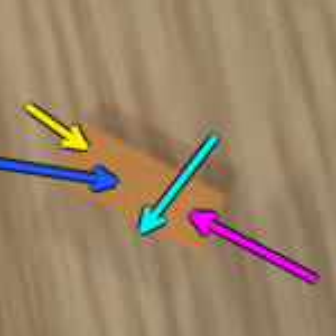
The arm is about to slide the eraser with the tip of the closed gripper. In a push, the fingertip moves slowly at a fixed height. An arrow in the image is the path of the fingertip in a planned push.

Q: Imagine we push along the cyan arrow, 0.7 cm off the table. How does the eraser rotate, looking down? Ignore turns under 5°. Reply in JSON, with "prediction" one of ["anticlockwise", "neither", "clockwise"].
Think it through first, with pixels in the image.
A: The push goes from (214, 138) to (143, 229).
In the image, it goes mostly down.
The center of mass is at (139, 187).
The push's line passes right of the center of mass.
Pushing down, right of the center of mass, turns it clockwise.
Answer: {"prediction": "clockwise"}
